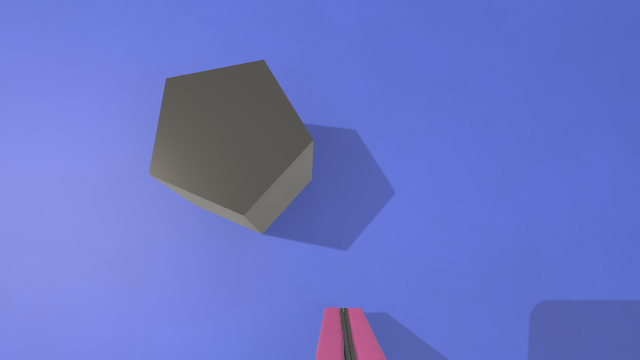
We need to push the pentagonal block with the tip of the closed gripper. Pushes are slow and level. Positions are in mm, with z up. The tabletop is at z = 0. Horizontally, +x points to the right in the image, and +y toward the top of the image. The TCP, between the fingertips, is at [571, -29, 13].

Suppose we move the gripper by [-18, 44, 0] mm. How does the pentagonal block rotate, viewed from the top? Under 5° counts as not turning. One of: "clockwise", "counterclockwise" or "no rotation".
counterclockwise
